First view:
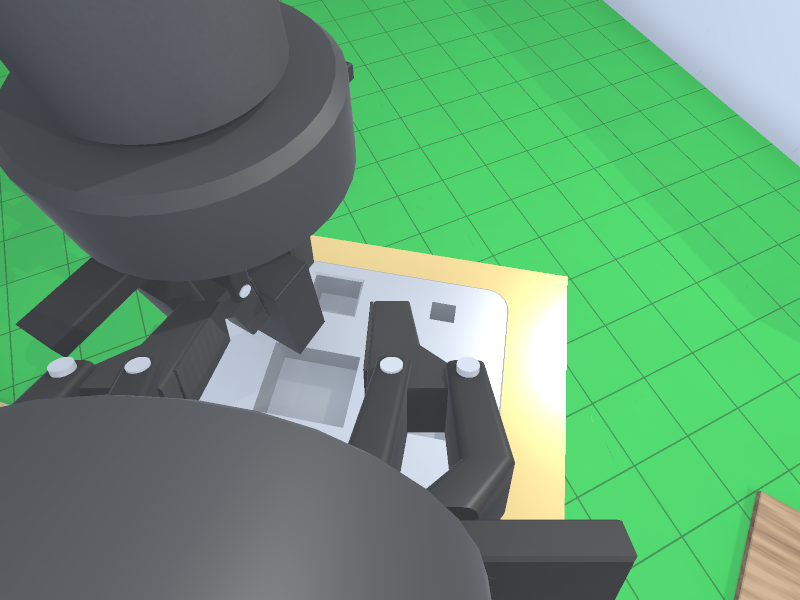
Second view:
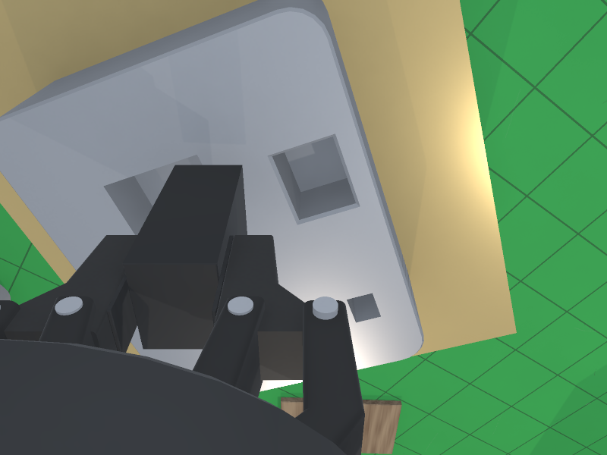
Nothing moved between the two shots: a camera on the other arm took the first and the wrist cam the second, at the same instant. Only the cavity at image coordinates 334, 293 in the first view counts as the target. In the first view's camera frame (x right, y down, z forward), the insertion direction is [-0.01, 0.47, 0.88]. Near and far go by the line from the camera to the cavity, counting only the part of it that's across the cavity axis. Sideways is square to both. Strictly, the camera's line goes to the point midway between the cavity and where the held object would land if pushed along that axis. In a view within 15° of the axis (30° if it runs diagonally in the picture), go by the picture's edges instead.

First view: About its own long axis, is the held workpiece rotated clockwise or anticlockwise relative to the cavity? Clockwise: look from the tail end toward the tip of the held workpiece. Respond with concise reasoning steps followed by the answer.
Across its tip, its midline runs from [279, 342] to [304, 310]
Matched to the cavity, that would run from [285, 344] to [298, 308]
So it's rolled about 20° clockwise
=> Clockwise

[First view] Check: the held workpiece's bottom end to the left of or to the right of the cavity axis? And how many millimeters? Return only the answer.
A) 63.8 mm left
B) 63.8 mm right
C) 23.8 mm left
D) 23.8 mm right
C

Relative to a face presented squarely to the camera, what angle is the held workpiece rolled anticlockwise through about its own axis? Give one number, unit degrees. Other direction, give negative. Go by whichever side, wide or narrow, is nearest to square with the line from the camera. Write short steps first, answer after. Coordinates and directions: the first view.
Across its tip, its midline runs from [279, 342] to [304, 310]
Square to the camera, that would run from [272, 334] to [311, 317]
So it's rolled about 32° anticlockwise
=> 32

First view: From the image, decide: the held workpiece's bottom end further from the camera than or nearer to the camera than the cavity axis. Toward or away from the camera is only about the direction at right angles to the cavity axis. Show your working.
The first view: tip at [291, 326], cavity at [334, 293]
The second view: tip at [212, 201], cavity at [315, 181]
Let g be the gap along the axis, d the offset away from the first view's camera, and s the offset to the right in the first view
s ≈ -23.8 mm
In the first view it looks -10.0 mm out along the axis: 0.5 g + 0.86 d + 0.09 s = -10.0
In the second view it looks 5.8 mm out along the axis: 0.46 g - 0.69 d + 0.55 s = 5.8
Solving: g = 14.6 mm, d = -17.6 mm
=> Nearer

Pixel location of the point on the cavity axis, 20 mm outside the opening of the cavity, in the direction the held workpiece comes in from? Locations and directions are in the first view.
[329, 272]

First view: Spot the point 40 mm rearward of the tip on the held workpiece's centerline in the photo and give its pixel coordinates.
[270, 278]

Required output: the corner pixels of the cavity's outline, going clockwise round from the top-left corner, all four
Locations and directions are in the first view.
[316, 273], [362, 281], [353, 314], [305, 306]

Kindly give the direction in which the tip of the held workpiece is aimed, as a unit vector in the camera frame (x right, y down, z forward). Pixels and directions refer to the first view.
[0.00, 0.50, 0.87]

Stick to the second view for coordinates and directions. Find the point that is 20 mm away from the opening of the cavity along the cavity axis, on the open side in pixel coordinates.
[314, 215]

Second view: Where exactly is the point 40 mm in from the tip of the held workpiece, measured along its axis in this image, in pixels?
[184, 287]

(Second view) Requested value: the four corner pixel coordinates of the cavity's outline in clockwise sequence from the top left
[271, 157], [332, 137], [356, 204], [299, 221]

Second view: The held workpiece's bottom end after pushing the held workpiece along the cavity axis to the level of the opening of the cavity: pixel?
[221, 178]

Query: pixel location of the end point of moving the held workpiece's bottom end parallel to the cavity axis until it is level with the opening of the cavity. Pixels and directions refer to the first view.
[298, 338]
